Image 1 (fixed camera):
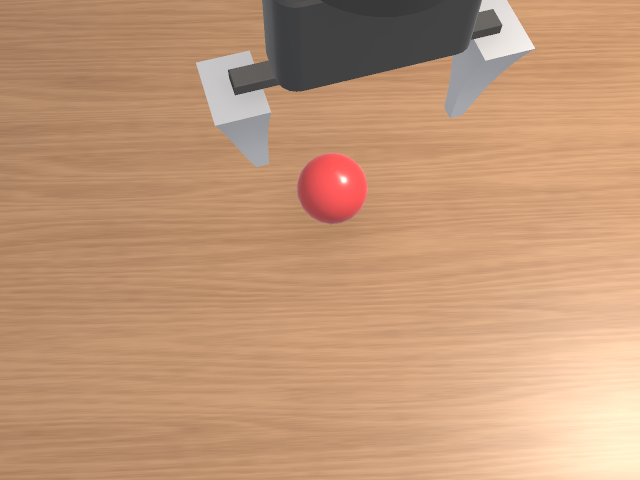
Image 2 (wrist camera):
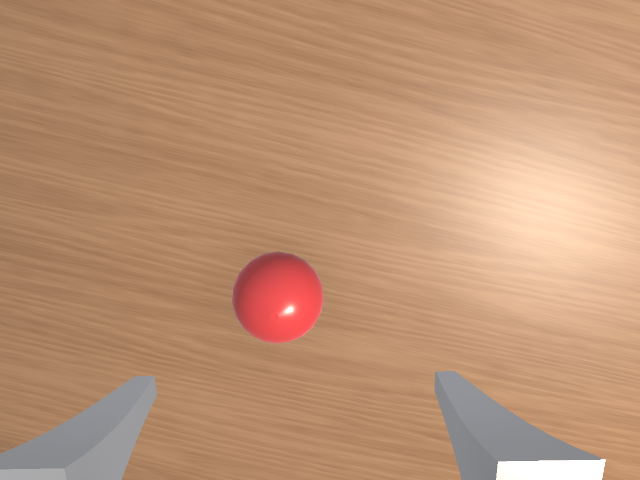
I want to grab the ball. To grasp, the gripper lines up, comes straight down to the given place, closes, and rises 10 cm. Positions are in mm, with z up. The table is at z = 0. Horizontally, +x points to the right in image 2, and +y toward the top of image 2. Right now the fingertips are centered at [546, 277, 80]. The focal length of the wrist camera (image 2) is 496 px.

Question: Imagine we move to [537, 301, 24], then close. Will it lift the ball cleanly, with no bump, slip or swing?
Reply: No

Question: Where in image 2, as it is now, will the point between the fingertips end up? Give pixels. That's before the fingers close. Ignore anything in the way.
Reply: [279, 264]

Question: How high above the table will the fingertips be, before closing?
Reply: 24 mm

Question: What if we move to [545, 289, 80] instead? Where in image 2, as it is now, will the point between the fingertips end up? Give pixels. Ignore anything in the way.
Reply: [292, 352]

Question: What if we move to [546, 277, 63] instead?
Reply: [297, 358]

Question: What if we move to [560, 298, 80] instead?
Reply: [334, 328]

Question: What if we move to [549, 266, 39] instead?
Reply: [306, 350]

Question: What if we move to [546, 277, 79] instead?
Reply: [295, 380]

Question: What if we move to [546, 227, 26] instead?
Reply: [301, 408]
